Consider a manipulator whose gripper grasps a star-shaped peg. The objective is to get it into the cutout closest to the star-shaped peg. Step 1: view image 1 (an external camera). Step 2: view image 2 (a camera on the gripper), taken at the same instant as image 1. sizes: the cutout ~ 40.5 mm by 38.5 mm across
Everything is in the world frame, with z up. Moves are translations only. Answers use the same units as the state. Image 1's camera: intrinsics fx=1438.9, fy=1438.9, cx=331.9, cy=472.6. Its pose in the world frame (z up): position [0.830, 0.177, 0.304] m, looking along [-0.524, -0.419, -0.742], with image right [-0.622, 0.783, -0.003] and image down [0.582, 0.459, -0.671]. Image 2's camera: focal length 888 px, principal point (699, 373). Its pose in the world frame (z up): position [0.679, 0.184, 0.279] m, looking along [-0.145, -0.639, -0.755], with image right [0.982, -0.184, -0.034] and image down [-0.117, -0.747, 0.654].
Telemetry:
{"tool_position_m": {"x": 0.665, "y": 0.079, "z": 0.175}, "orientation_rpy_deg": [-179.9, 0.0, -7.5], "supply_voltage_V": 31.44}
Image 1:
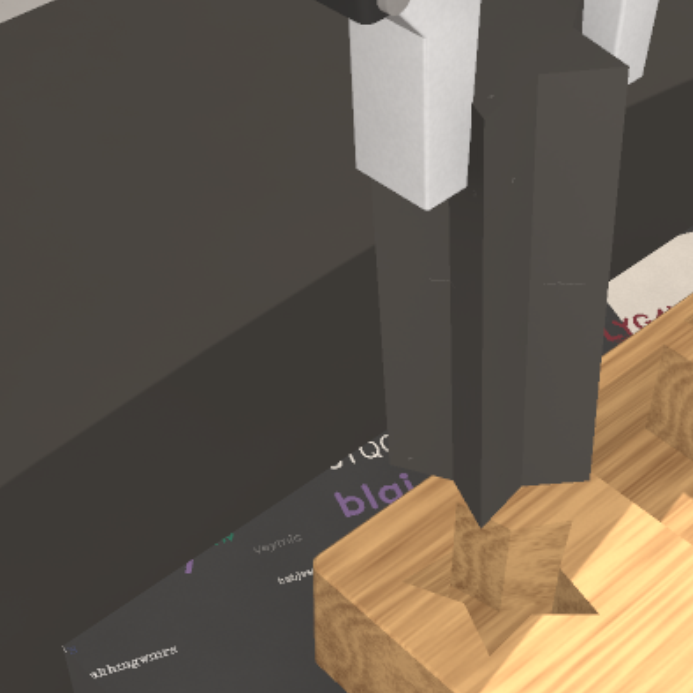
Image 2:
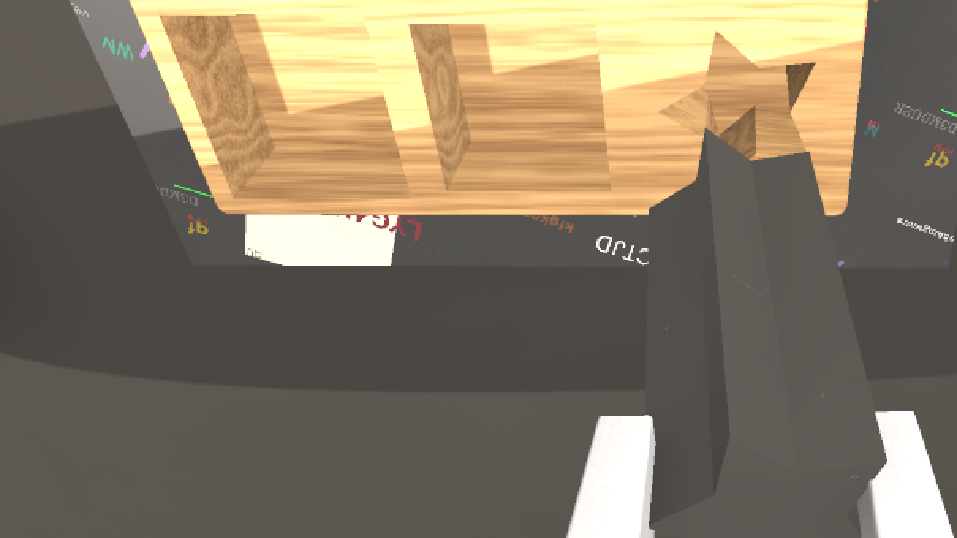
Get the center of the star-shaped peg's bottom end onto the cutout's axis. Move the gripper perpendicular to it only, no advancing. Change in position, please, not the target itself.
{"x": 0.003, "y": 0.008, "z": 0.000}
